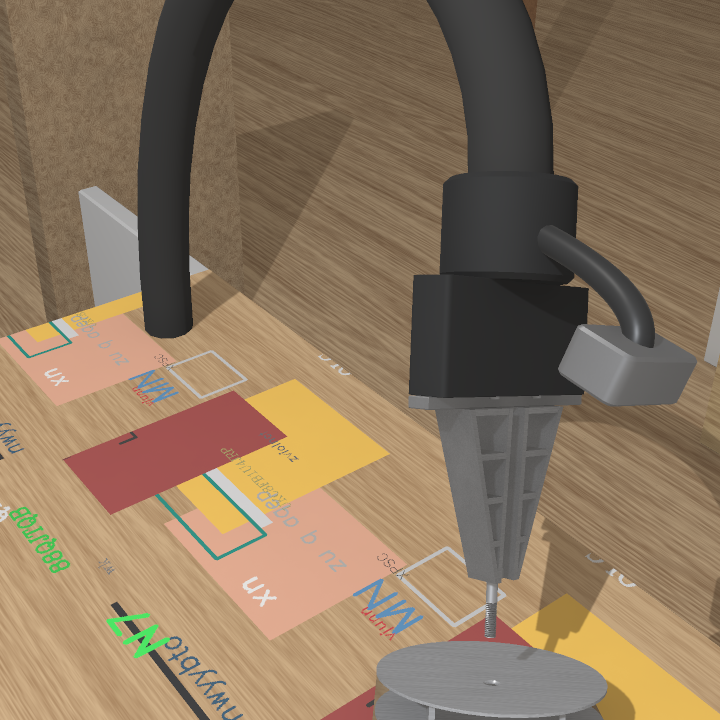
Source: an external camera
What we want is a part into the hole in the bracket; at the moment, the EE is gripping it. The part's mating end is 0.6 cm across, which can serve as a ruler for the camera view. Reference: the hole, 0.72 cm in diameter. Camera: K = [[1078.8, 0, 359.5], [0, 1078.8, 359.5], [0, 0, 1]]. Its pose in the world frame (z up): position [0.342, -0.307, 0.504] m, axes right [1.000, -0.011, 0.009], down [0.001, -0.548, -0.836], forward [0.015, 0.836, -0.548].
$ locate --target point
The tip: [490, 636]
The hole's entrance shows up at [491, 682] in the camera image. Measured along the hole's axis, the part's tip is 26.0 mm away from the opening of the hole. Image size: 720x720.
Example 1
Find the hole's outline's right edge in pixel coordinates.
[498, 683]

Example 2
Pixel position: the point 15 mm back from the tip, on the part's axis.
[491, 607]

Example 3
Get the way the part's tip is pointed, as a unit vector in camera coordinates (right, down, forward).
[-0.04, 1.00, 0.03]

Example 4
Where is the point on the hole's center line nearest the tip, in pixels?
[493, 633]

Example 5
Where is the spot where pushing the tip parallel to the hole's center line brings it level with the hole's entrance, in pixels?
[487, 687]

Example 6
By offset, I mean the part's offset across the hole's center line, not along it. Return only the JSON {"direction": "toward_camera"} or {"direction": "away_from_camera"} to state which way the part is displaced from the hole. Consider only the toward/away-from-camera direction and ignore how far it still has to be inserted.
{"direction": "toward_camera"}

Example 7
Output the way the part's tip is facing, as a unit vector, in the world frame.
[-0.04, -0.53, -0.85]

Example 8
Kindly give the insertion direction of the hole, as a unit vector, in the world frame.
[-0.04, -0.53, -0.85]

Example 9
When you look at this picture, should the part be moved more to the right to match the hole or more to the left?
right

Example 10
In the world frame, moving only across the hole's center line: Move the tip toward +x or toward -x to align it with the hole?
+x
